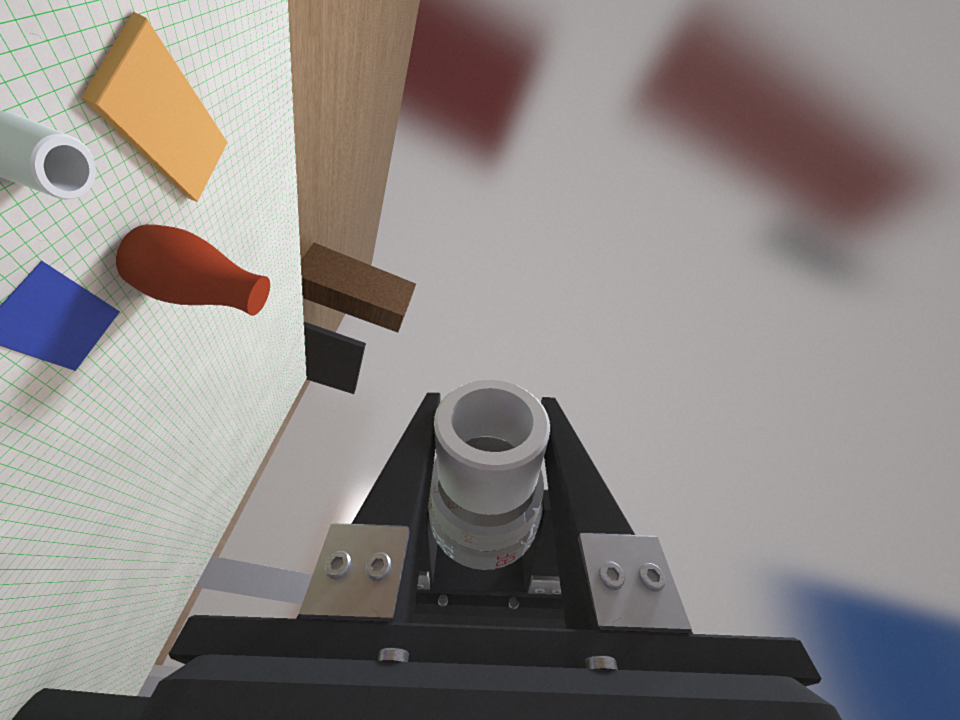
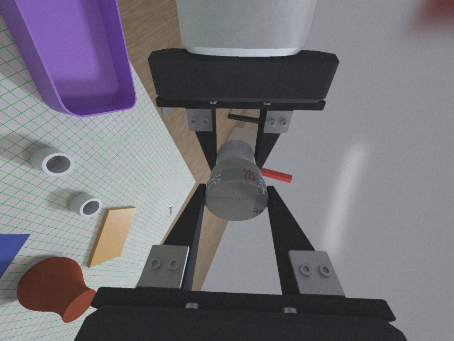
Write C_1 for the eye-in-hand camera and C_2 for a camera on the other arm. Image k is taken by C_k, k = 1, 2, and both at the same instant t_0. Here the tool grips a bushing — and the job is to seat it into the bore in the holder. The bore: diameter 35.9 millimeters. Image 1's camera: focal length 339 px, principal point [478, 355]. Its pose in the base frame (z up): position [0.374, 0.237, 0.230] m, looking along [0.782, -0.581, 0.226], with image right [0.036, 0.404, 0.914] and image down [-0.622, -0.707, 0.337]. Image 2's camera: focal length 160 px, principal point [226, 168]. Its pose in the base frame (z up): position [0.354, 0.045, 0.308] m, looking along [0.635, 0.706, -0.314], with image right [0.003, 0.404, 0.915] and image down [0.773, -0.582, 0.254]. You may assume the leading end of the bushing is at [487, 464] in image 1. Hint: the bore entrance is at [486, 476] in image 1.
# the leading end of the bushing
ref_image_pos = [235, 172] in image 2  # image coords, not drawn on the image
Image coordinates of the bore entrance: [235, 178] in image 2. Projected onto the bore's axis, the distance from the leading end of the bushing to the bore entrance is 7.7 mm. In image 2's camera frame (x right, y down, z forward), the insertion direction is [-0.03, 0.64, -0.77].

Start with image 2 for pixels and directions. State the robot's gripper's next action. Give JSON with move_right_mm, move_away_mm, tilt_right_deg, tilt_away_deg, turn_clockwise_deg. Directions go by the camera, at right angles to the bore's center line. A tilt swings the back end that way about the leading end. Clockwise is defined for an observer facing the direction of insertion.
{"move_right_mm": 0.0, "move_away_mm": 0.0, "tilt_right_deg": 0, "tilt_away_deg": 0, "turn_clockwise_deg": 0}
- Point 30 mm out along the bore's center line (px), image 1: [491, 423]
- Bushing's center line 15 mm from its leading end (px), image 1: [490, 438]
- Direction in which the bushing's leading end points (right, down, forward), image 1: [-0.03, 0.78, 0.63]
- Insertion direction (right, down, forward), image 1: [-0.03, 0.78, 0.63]
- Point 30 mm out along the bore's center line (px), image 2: [235, 157]
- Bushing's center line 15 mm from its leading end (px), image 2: [235, 161]
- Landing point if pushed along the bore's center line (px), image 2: [235, 178]
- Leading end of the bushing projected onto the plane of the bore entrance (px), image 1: [486, 476]
